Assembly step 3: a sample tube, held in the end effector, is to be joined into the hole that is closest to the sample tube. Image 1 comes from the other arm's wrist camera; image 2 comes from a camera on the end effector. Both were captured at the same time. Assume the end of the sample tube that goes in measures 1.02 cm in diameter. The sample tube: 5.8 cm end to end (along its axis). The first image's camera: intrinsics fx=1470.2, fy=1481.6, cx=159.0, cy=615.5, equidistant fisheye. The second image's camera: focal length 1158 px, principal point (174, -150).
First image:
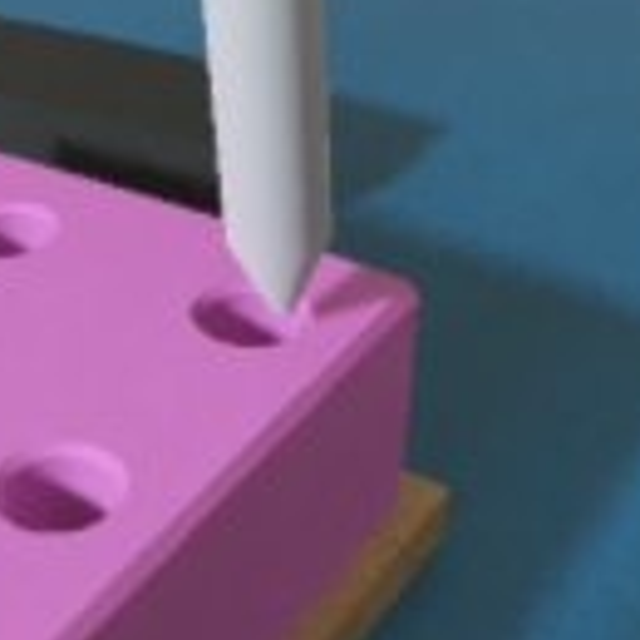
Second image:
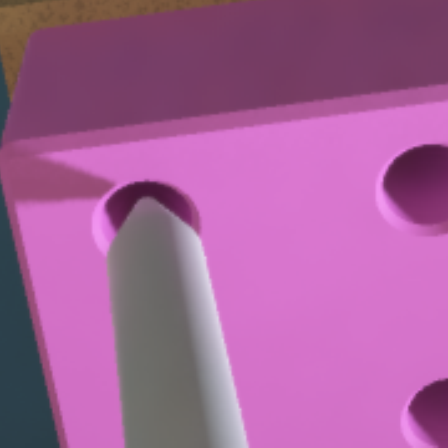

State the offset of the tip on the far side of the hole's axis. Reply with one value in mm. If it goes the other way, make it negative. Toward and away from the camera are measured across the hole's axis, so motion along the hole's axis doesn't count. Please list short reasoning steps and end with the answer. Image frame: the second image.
The second image: tip at (146, 207), hole at (146, 225)
The first image: tip at (283, 307), hole at (251, 312)
Let g be the gap along the axis, d the offset away from the second image's camera, and s the offset to the right in the second image
s ≈ -0.1 mm
In the second image it looks -2.0 mm out along the axis: 0.58 g + 0.81 d = -2.0
In the first image it looks 0.6 mm out along the axis: 0.84 g + 0.37 d - 0.41 s = 0.6
Solving: g = 2.6 mm, d = -4.3 mm
Answer: -4.3
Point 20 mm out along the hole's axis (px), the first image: (253, 137)
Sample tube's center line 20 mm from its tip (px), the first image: (272, 136)
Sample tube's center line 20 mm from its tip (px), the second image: (166, 330)
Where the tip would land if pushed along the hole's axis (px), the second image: (147, 193)
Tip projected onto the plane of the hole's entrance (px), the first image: (283, 328)

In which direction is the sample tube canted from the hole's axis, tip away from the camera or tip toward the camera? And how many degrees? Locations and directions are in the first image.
Away, 5°

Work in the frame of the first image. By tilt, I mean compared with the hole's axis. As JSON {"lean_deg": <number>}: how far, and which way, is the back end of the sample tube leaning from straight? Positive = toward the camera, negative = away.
{"lean_deg": 5}
